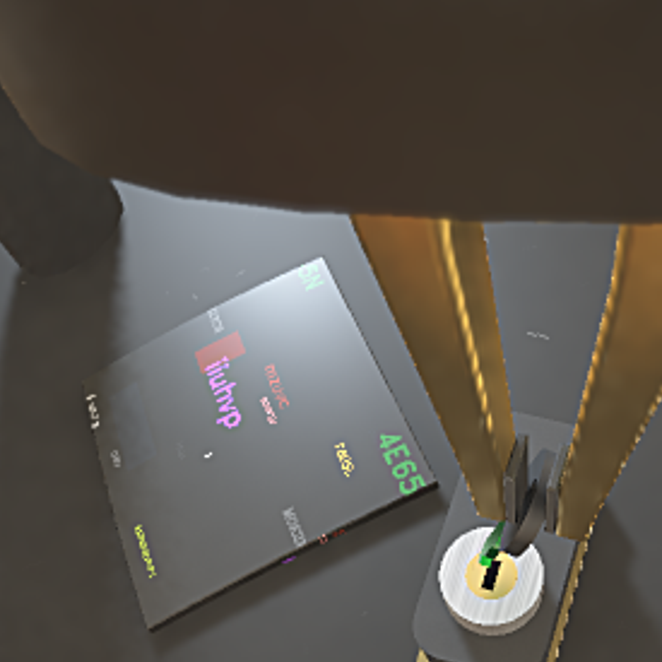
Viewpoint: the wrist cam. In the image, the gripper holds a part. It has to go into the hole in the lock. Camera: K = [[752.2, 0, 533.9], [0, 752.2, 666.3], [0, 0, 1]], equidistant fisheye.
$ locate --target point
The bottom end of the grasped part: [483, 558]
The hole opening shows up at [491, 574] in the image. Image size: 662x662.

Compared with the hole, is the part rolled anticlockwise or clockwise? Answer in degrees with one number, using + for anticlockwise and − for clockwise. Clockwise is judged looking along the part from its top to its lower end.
0
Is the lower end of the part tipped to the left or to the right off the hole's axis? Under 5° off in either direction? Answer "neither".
left
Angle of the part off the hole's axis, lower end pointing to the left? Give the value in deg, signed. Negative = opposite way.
19
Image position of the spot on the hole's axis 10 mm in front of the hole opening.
[489, 562]
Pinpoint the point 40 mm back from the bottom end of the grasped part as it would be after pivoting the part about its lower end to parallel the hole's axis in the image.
[472, 491]
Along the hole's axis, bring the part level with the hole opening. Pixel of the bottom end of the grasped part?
[486, 574]
